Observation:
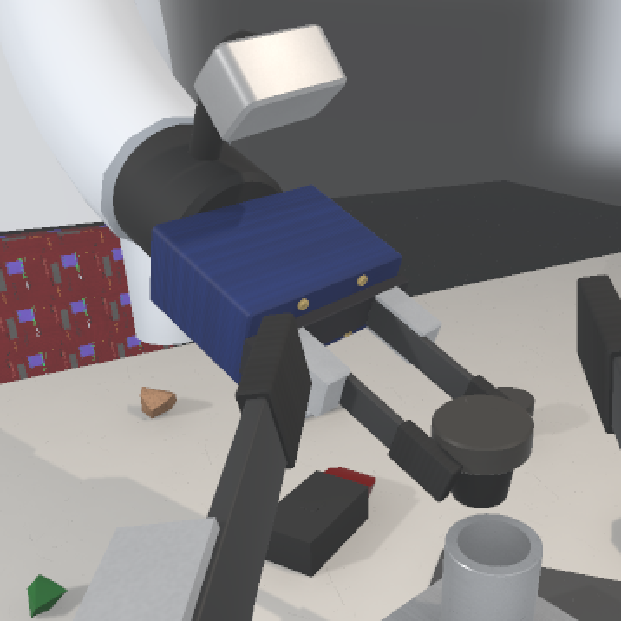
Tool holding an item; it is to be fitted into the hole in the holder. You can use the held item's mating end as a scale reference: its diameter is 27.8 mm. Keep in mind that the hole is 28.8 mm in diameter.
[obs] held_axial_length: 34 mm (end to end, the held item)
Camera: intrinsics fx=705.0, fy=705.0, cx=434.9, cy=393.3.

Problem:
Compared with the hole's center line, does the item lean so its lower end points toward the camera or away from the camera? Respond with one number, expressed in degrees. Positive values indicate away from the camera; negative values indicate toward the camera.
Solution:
5
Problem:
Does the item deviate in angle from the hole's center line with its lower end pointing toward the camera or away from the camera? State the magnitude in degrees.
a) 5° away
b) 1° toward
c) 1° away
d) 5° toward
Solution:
a
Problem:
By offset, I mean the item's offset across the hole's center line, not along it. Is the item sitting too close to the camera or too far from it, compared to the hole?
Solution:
Too far
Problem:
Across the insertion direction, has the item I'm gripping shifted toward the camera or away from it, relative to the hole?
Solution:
It has shifted away from the camera.
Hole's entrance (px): [493, 542]
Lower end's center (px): [479, 490]
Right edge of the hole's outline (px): [530, 546]
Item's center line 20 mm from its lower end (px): [481, 449]
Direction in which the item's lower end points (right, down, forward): [0.00, 0.86, 0.51]
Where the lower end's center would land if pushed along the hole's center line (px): [477, 515]
